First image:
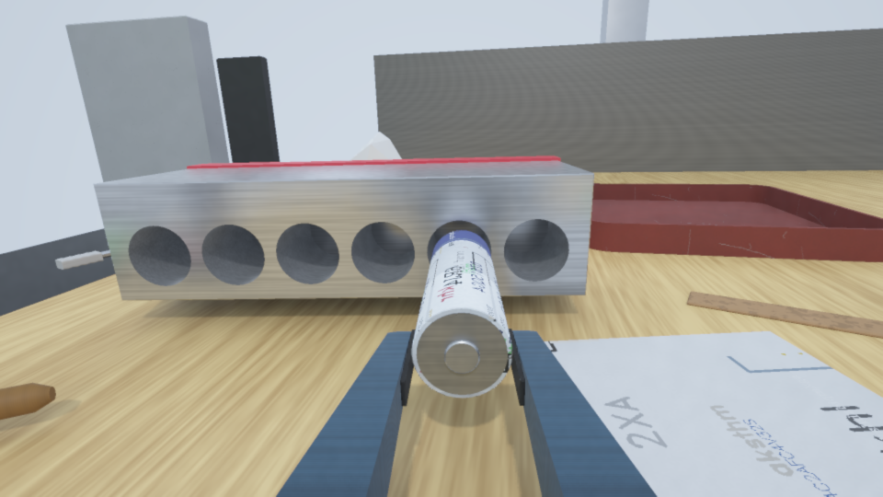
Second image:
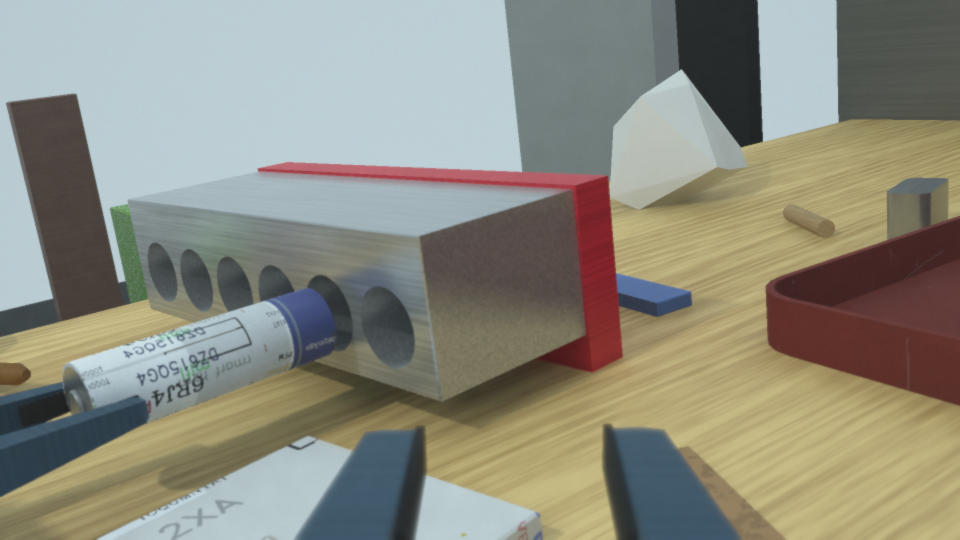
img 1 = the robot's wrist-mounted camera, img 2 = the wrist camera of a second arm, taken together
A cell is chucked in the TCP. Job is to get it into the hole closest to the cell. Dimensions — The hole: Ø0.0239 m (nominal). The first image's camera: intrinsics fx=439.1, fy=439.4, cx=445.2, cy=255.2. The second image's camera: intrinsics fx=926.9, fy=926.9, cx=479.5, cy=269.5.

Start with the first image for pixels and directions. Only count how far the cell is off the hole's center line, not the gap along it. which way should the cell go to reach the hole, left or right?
left
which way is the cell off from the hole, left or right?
right
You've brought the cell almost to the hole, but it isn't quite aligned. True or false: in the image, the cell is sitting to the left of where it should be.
False
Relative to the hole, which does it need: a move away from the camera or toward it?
toward
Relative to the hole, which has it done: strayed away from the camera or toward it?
away
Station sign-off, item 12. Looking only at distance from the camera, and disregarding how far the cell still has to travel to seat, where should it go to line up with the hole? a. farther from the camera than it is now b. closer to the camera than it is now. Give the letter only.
b
